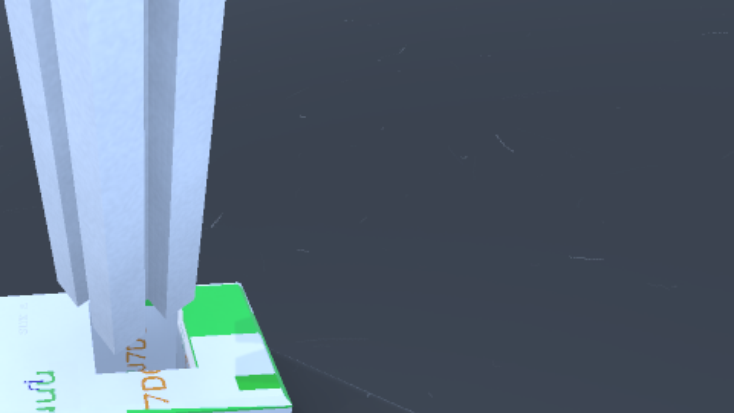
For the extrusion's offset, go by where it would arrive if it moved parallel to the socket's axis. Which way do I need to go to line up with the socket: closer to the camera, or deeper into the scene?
Deeper into the scene.
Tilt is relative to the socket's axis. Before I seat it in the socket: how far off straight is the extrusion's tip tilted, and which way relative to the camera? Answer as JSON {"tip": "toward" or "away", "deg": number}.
{"tip": "away", "deg": 20}
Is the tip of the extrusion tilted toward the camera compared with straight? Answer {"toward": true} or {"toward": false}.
{"toward": false}
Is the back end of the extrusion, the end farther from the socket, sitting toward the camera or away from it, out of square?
Toward the camera
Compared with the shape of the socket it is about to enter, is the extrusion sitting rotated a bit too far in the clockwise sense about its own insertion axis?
No
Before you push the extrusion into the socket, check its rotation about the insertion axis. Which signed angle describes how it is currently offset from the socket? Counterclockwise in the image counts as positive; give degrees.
+30°
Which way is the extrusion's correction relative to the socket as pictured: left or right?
Right
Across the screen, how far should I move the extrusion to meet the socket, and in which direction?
2.4 mm to the right
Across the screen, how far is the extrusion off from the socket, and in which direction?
2.4 mm to the left
